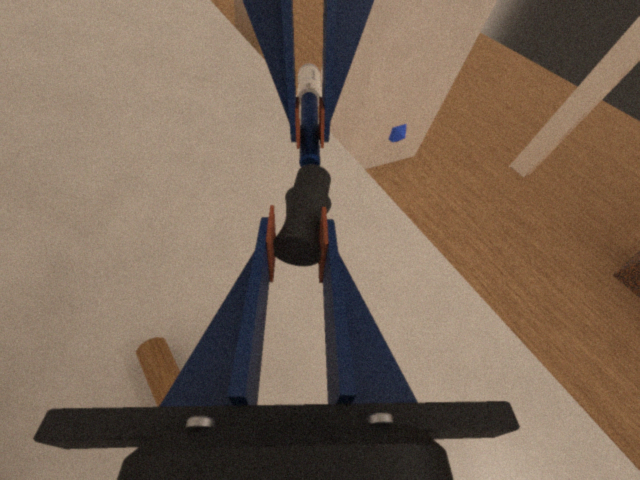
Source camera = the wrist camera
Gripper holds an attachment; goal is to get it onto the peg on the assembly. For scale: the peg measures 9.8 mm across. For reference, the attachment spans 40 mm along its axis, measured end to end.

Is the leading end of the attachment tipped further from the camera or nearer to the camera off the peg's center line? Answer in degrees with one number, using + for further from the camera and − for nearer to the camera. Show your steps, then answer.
Leading end at (314, 177)
30 mm back along its center line: (300, 231)
If it were straight, that would be at (315, 229)
The difference has a component of 2.9 px further from the camera
At about 1.74 px/mm, that's 2.9 / 1.74 = 1.7 mm
Its back end leans asin(1.7 / 30) = 3° that way, so its leading end points nearer to the camera
Answer: -3
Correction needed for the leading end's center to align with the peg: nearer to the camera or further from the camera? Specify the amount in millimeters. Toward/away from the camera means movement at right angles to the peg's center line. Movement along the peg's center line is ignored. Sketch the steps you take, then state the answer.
Leading end at (314, 177), peg at (309, 164)
Gap along the axis ≈ 9.3 mm
Pushed straight on, it lands at (313, 164)
Its miss has a component of 0.2 px further from the camera
Scale that way ≈ 1.81 px/mm
Offset = 0.2 / 1.81 = 0.1 mm
Answer: 0.1 mm nearer
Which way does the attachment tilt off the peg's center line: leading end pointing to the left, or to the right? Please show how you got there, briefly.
Leading end at (314, 177)
30 mm back along its center line: (300, 231)
If it were straight, that would be at (315, 229)
The difference has a component of 14.4 px to the left
At about 2.67 px/mm, that's 14.4 / 2.67 = 5.4 mm
Its back end leans asin(5.4 / 30) = 10° that way, so its leading end points to the right
Answer: right
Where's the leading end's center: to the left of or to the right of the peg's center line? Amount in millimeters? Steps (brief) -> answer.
Leading end at (314, 177), peg at (309, 164)
Gap along the axis ≈ 9.3 mm
Pushed straight on, it lands at (313, 164)
Its miss has a component of 3.9 px to the right
Scale that way ≈ 2.19 px/mm
Offset = 3.9 / 2.19 = 1.8 mm
Answer: 1.8 mm right
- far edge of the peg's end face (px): (310, 171)
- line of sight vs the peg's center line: 37°
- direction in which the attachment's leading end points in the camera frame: [0.15, -0.80, 0.58]
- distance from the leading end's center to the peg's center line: 1.8 mm
